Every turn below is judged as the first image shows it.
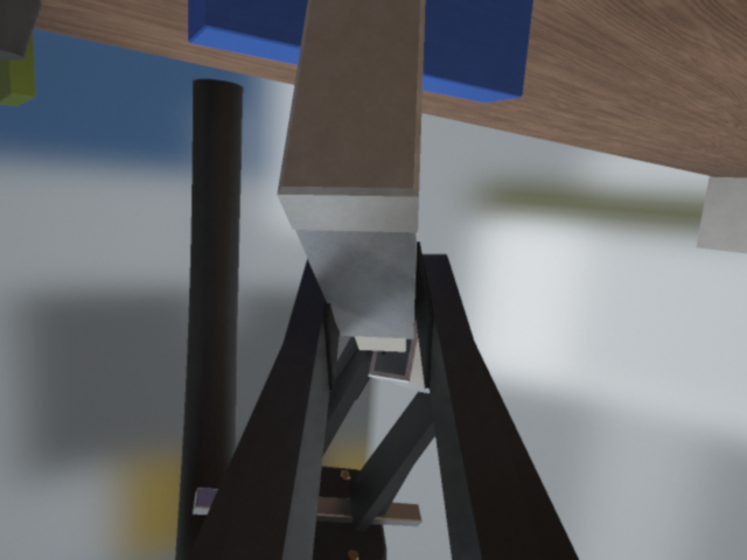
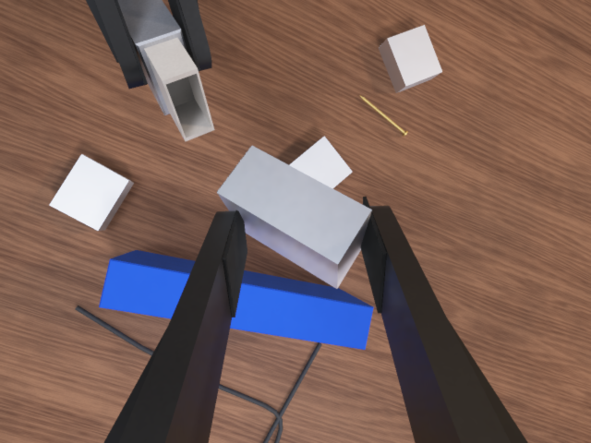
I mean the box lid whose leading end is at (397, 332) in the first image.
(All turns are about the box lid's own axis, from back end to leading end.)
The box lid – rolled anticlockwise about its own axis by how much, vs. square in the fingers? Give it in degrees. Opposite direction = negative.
-6.3
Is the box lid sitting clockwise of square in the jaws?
Yes
